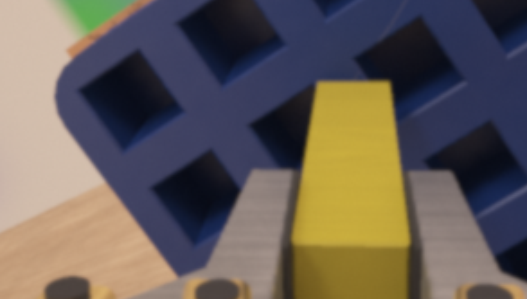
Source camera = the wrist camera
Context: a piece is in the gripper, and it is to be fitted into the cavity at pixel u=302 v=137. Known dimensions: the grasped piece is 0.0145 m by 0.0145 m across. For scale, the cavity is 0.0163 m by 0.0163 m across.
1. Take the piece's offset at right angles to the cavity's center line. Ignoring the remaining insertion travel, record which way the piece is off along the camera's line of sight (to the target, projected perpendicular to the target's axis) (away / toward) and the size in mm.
Toward, 6.7 mm
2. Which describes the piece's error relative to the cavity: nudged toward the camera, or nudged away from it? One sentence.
It's nudged toward the camera.
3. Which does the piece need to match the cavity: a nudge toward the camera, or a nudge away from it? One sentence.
It needs a nudge away from the camera.
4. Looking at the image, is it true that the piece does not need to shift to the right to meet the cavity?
Yes
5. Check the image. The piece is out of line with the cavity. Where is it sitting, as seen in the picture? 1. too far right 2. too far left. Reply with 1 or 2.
1
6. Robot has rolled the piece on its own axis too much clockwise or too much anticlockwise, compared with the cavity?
clockwise
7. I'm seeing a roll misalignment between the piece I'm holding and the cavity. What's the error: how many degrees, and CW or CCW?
33° CW
